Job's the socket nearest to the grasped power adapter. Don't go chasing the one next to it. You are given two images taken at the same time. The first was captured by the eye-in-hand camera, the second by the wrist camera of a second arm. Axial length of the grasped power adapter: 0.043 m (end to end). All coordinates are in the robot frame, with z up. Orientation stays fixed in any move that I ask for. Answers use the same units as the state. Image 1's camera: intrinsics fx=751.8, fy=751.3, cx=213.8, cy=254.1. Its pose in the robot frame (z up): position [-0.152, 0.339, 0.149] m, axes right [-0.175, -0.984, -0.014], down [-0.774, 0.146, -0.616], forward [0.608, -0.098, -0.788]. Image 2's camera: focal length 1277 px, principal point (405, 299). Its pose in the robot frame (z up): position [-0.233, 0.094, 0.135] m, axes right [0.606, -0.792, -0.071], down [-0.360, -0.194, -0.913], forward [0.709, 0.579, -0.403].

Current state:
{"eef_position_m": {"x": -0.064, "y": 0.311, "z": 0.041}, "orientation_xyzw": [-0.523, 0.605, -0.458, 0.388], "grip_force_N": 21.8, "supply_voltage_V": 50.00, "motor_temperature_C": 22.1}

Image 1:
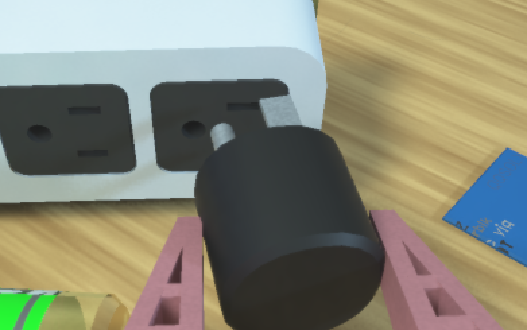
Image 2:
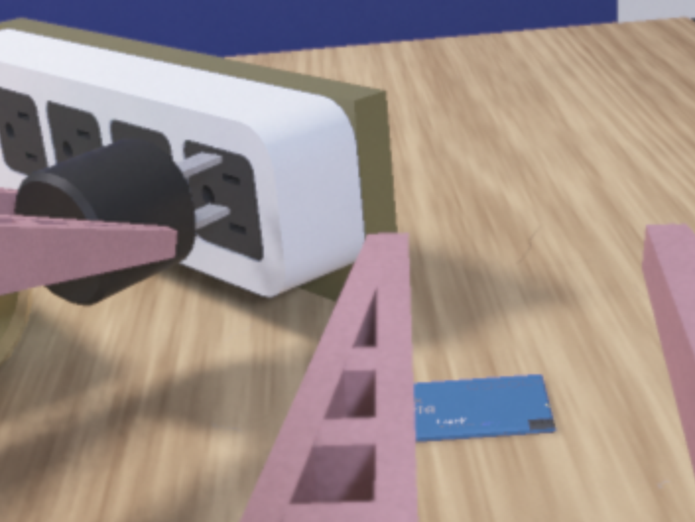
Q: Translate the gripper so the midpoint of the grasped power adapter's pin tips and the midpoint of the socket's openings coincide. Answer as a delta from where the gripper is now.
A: {"x": 0.010, "y": 0.004, "z": -0.009}
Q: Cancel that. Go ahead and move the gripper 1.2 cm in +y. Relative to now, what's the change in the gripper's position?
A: {"x": 0.000, "y": 0.012, "z": 0.000}
